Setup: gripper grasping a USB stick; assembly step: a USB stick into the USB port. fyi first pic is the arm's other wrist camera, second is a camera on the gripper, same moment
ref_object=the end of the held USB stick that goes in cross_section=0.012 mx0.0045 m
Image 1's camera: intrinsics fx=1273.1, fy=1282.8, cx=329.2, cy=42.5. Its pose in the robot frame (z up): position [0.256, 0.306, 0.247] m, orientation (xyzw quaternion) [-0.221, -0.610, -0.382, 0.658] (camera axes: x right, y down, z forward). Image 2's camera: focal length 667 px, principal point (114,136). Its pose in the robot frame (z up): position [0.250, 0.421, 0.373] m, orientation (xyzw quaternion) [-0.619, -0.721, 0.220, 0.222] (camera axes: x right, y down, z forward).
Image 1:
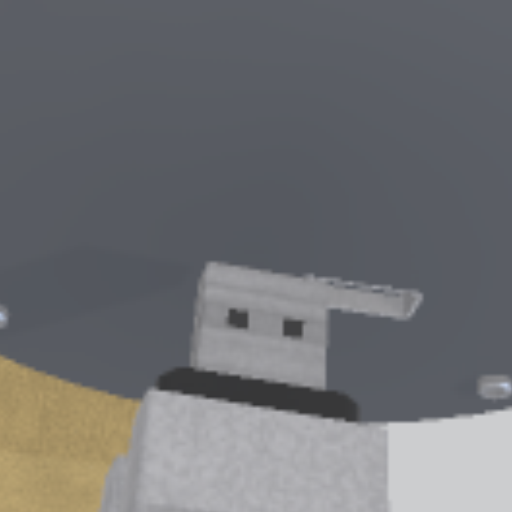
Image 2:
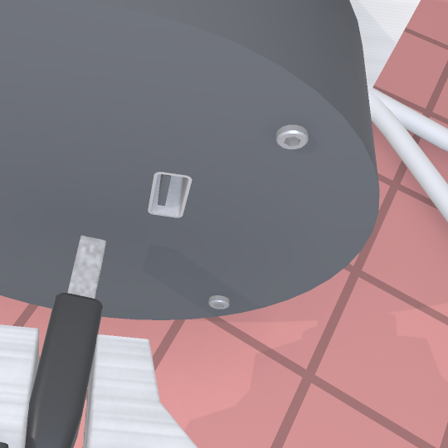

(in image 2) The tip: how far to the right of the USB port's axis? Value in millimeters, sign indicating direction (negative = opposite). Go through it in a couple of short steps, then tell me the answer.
Tip at (91,252), USB port at (168,195)
Gap along the axis ≈ 6.5 mm
Pushed straight in, it lands at (96,220)
Its miss has a component of 67.7 px left
Scale that way ≈ 5.63 px/mm
Offset = 67.7 / 5.63 = 12.0 mm
Final answer: -12.0
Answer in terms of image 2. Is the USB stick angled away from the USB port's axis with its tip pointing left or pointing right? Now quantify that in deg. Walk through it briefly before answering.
Tip at (91,252)
30 mm back along its center line: (53,426)
If it were straight, that would be at (60,427)
The difference has a component of 7.6 px left
At about 6.52 px/mm, that's 7.6 / 6.52 = 1.2 mm
Its rear end leans asin(1.2 / 30) = 2° that way, so its tip points right
Final answer: Right, 2 deg
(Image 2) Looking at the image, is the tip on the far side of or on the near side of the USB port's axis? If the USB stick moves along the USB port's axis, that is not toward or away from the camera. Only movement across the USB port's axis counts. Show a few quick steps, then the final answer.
Image 2: tip at (91,252), USB port at (168,195)
Image 1: tip at (263,281), USB port at (356,297)
Let g be the gap along the axis, d the offset away from image 2's camera, and s the offset to the right in image 2
s ≈ -12.0 mm
In image 2 it looks 11.6 mm out along the axis: 0.85 g + 0.53 d + 0.03 s = 11.6
In image 1 it looks -9.0 mm across the axis (right is positive): -0.97 d - 0.24 s = -9.0
Solving: g = 6.4 mm, d = 12.2 mm
Final answer: Far side
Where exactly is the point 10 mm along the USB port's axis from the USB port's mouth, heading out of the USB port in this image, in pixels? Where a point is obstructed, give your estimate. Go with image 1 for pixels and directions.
(354,384)
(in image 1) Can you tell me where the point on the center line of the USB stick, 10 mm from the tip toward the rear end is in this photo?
(256,377)
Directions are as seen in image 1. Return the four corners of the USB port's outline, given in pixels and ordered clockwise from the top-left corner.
(304,277), (419,294), (405,316), (294,300)
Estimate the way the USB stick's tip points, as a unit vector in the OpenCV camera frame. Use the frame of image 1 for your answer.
[0.03, -0.75, 0.66]
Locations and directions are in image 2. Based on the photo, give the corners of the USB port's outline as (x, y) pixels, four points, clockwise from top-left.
(157,173), (189,177), (179,216), (150,212)
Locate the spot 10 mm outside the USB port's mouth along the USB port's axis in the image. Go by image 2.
(163,248)
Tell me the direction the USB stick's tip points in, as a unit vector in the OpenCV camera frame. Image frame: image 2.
[0.17, -0.79, 0.59]
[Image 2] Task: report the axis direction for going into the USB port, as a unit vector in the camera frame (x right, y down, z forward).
[0.14, -0.79, 0.59]
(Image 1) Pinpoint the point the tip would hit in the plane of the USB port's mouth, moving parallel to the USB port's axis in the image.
(268,223)
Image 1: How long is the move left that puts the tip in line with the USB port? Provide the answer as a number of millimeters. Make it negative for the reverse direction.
-9.5
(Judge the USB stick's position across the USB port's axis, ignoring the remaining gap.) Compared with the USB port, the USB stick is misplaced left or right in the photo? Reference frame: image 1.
Left
